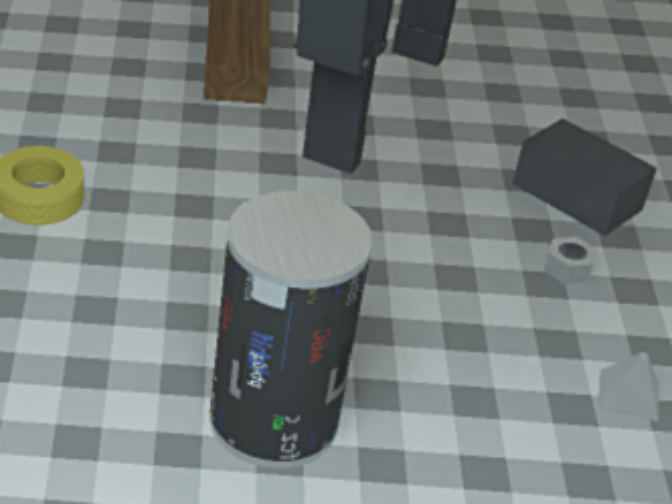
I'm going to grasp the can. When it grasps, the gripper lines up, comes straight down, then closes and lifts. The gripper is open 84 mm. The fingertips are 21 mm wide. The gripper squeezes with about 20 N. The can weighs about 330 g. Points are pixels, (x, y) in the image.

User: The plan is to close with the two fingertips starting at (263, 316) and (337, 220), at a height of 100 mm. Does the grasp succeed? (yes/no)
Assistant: yes
